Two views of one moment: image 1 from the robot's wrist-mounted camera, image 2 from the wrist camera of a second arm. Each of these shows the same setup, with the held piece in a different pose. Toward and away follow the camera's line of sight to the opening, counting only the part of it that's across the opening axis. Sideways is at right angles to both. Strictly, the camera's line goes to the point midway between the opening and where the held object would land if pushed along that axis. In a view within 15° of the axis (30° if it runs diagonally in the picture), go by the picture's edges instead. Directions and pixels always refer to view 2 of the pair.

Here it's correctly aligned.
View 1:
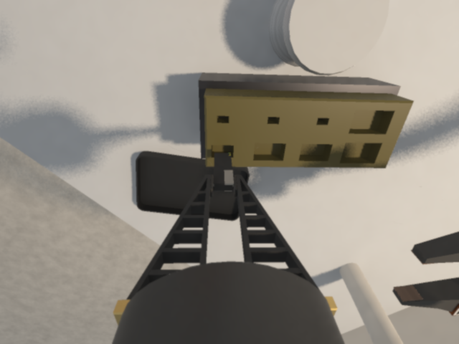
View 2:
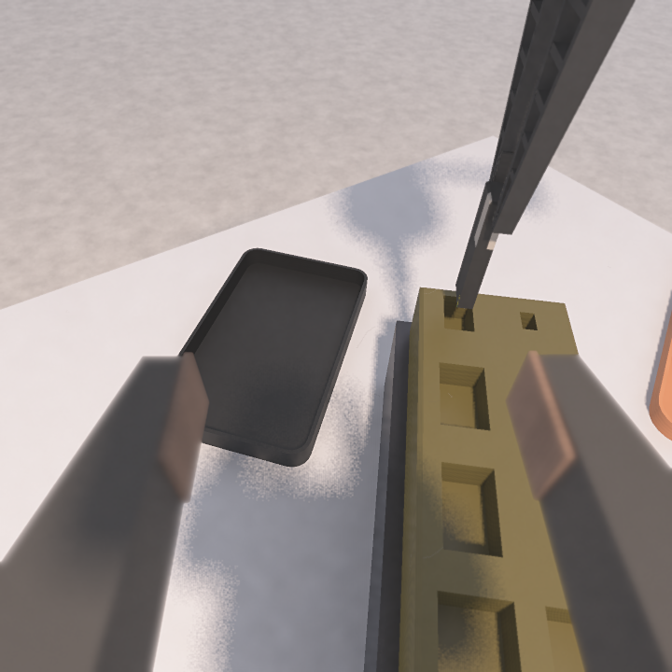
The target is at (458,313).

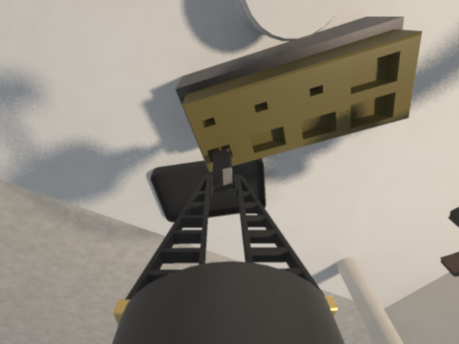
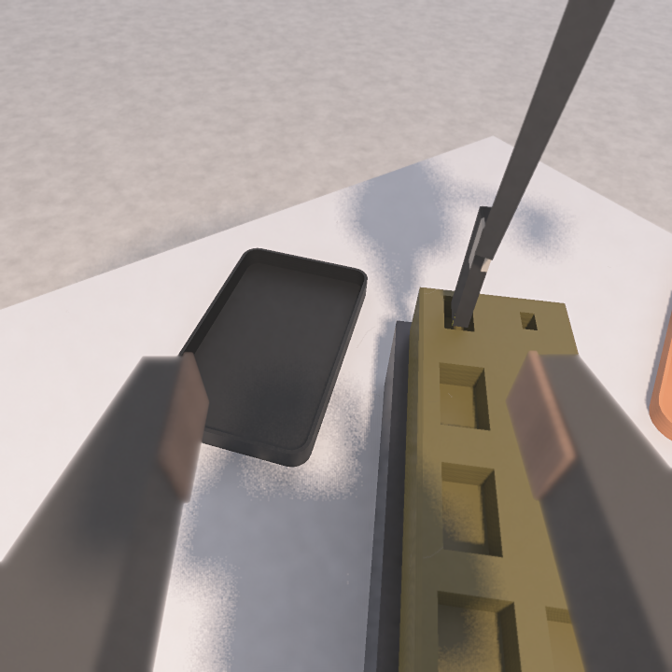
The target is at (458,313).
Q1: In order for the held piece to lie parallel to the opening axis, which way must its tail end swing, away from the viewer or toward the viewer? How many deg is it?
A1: Toward, 0.5 deg
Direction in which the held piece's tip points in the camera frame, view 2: [-0.04, 0.67, 0.74]

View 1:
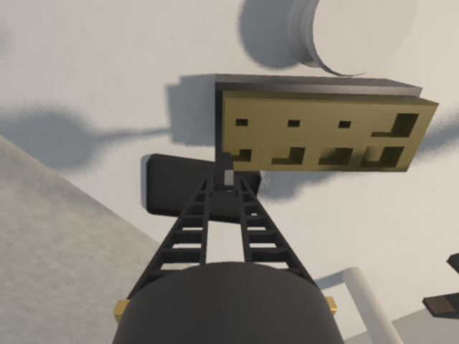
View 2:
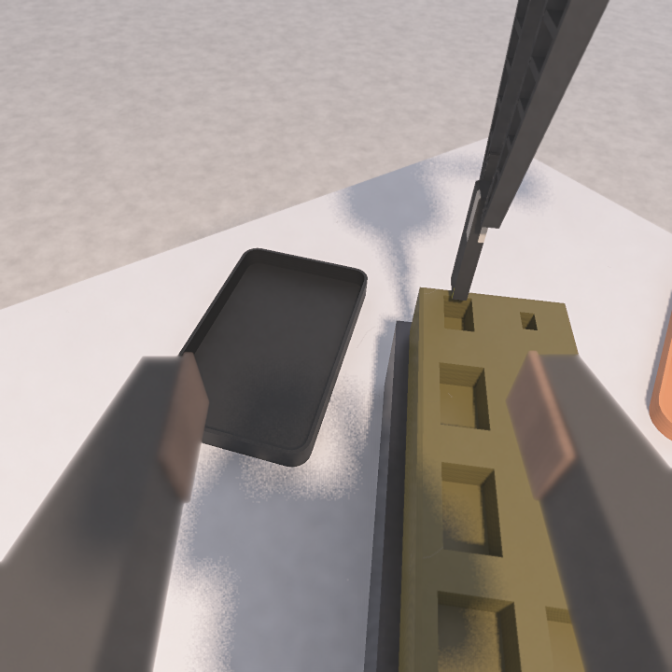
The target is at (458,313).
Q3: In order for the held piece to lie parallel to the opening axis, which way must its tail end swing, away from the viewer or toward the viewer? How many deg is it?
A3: Toward, 2.1 deg
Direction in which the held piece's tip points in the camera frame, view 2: [-0.03, 0.70, 0.72]
